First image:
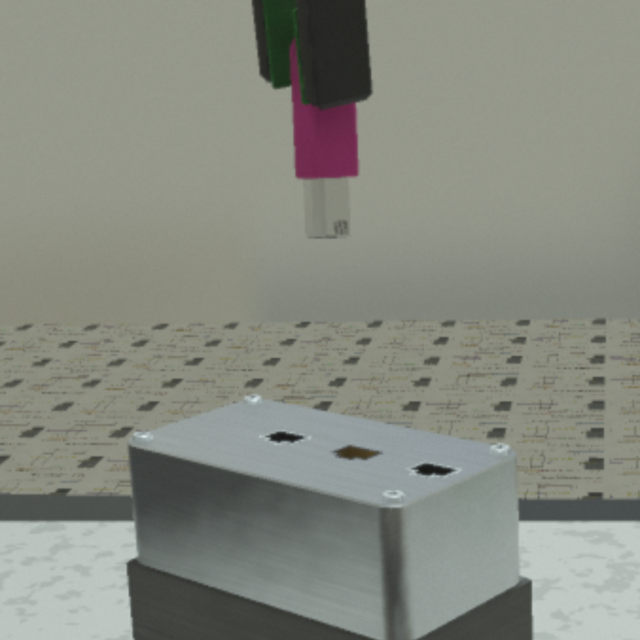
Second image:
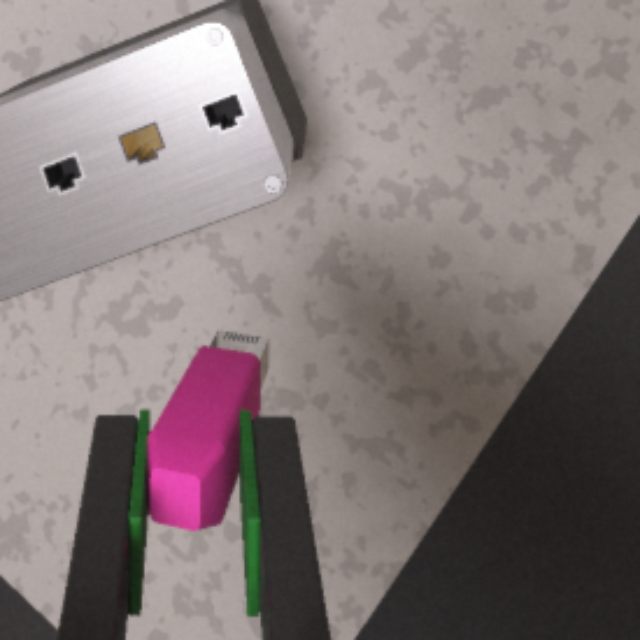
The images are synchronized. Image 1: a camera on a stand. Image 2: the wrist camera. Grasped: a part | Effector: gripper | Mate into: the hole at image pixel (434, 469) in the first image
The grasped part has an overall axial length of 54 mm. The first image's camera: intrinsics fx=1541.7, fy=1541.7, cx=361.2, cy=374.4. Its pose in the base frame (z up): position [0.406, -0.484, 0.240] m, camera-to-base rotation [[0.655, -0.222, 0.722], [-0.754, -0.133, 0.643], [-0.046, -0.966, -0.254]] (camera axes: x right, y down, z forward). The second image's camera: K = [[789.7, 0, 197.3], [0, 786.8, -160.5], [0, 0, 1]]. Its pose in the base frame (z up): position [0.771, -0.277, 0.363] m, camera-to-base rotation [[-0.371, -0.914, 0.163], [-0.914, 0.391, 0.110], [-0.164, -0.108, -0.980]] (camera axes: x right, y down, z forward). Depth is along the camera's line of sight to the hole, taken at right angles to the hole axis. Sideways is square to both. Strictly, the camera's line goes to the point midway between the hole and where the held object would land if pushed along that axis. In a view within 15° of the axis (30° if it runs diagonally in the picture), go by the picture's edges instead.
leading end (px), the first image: (329, 237)
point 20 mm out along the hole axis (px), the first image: (431, 401)
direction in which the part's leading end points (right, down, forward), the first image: [0.04, 0.99, 0.14]
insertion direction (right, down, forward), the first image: [0.05, 0.97, 0.25]
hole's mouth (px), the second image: (223, 110)
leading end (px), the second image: (243, 349)
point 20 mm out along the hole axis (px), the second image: (214, 125)
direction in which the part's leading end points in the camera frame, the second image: [0.26, 0.17, 0.95]
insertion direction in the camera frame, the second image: [0.16, 0.11, 0.98]
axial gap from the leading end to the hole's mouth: 72.7 mm
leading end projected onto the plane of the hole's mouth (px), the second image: (268, 228)
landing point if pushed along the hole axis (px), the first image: (343, 507)
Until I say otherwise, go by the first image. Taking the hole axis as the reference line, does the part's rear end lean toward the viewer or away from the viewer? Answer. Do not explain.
away
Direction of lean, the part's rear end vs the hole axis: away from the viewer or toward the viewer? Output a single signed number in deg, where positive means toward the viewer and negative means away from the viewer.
-7
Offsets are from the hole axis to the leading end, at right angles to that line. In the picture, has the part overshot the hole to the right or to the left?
It has overshot to the left.
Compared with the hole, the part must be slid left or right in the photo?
Right
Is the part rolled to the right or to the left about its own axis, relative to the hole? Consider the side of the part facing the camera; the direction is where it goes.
left
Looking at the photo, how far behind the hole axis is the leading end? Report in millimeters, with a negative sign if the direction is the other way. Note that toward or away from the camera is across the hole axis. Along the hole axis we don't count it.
-28.9
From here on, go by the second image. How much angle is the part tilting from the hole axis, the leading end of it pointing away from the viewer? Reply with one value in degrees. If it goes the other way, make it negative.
1
